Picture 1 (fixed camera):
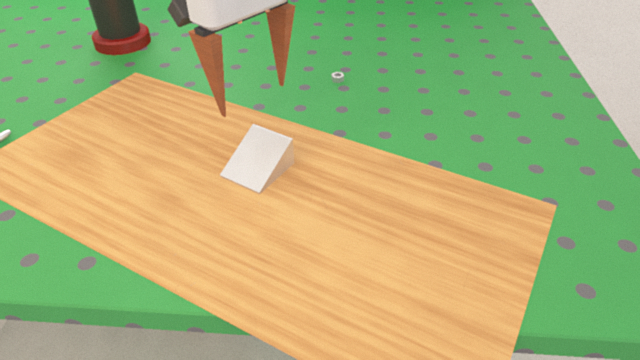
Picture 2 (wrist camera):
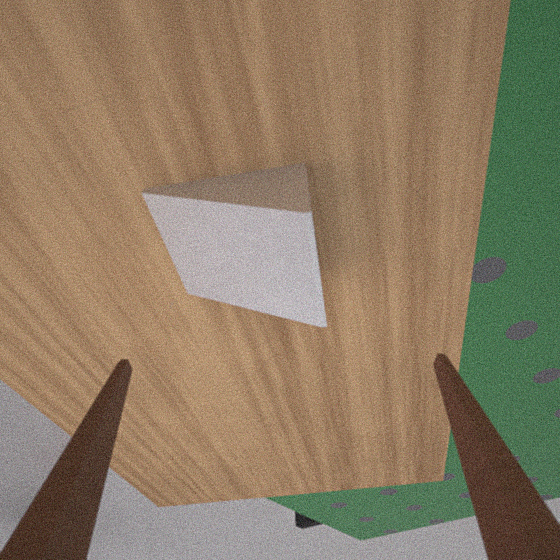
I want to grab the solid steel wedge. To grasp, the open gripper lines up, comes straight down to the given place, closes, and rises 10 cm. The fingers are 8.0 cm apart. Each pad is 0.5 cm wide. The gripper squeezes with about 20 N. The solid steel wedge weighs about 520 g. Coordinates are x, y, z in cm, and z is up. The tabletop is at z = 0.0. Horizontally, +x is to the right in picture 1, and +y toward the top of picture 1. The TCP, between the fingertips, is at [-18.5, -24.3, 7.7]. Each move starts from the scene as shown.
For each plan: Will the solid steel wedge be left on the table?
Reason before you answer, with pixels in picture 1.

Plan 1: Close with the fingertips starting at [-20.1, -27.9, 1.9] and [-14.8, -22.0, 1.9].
Open fingertips: [241, 164] and [293, 132]
Their height above the table: 1.9 cm
Way in: clear.
The fingers overlap it by 1.4 cm from their tips.
They meet a corner or a slope.
That's too steep for friction to hold.
Answer: Yes

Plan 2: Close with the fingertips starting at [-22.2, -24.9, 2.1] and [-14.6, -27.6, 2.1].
Open fingertips: [226, 146] and [292, 160]
Their height above the table: 2.1 cm
Way in: clear.
The fingers overlap it by 0.4 cm from their tips.
They meet a corner or a slope.
That's too steep for friction to hold.
Answer: Yes
